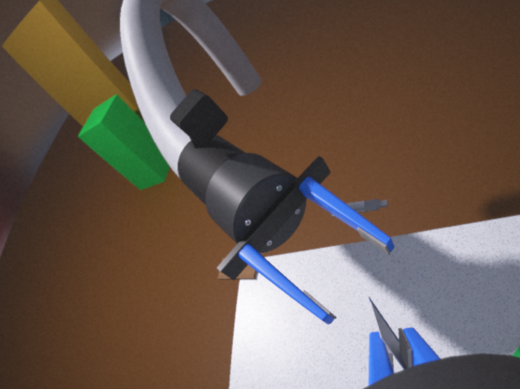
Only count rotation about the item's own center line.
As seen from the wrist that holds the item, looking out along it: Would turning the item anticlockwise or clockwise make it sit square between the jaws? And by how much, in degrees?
28° clockwise
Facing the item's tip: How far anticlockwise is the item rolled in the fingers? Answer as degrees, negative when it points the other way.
-28
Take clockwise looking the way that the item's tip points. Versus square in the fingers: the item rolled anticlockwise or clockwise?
anticlockwise
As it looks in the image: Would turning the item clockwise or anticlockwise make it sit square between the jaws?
clockwise
